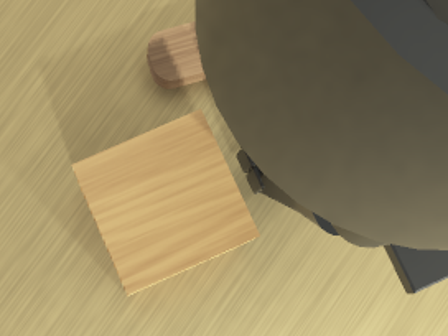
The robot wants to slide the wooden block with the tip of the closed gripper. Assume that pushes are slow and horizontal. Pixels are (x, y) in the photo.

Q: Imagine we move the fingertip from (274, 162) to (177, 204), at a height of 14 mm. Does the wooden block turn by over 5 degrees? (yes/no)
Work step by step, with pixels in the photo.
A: In the photo, it goes mostly left.
The center of mass is at (161, 208).
The push's line passes through the center of mass.
Pushing left, through the center of mass, slides it with almost no turn.
Answer: no
